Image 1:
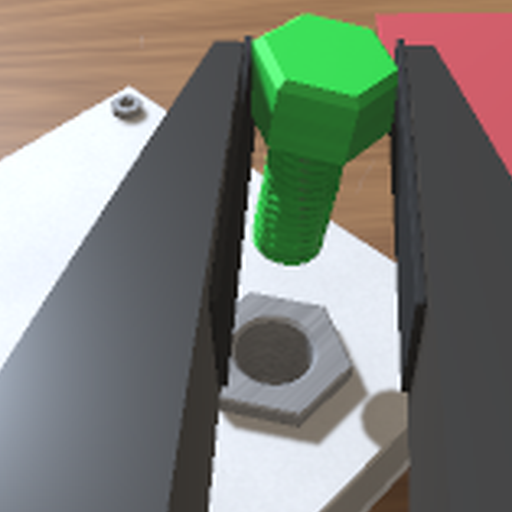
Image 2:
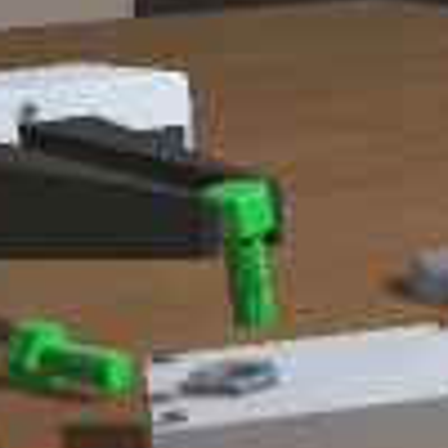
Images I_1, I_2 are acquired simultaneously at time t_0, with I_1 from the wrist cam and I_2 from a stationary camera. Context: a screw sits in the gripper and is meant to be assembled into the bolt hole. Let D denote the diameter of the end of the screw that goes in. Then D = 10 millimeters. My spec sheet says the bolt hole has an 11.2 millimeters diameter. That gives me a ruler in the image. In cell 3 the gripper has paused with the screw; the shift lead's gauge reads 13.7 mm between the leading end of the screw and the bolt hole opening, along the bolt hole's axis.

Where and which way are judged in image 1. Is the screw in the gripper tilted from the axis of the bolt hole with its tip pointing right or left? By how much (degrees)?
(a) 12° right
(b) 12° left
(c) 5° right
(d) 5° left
d
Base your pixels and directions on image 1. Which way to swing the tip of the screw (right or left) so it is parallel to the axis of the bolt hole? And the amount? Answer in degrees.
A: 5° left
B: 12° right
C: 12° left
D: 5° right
D
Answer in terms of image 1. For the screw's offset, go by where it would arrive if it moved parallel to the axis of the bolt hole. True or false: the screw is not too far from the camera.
False
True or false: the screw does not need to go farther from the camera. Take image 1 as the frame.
True
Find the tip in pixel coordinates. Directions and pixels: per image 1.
(286, 240)
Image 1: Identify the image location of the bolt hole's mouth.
(274, 350)
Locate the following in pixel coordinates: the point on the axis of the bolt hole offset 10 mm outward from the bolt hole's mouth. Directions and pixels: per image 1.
(279, 307)
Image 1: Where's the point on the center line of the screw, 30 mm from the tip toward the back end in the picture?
(327, 67)
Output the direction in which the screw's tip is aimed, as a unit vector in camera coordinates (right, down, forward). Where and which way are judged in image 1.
[-0.14, 0.77, 0.62]
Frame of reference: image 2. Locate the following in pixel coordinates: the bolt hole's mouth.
(234, 371)
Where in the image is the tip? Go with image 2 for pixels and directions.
(253, 321)
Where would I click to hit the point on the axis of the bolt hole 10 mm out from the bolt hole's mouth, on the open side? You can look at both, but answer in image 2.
(230, 331)
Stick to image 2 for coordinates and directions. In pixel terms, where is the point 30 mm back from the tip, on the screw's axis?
(234, 198)
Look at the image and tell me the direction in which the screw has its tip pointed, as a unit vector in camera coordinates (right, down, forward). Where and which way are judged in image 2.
[0.12, 0.96, 0.25]
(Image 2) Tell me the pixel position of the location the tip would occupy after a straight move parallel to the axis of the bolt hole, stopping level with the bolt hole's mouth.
(259, 377)
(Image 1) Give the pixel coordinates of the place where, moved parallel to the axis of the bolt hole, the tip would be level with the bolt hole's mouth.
(279, 301)
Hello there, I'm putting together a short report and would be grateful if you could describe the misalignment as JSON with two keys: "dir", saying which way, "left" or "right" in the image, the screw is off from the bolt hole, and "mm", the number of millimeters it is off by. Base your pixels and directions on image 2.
{"dir": "right", "mm": 5.7}
